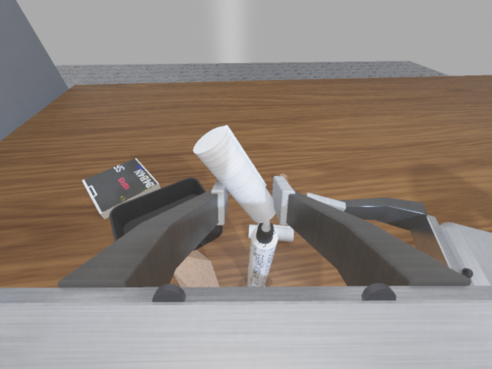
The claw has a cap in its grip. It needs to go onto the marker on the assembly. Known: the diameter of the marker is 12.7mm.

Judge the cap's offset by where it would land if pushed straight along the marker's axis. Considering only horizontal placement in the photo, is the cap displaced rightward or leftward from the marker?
It's displaced leftward.
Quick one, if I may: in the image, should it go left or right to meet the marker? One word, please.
right
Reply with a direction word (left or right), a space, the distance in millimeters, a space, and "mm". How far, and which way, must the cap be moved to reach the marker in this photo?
right 3.2 mm
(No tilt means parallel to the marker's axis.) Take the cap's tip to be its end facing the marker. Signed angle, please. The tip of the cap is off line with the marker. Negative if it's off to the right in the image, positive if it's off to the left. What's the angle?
-30°
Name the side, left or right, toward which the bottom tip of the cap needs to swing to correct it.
left
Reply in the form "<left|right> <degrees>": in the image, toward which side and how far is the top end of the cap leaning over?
left 30
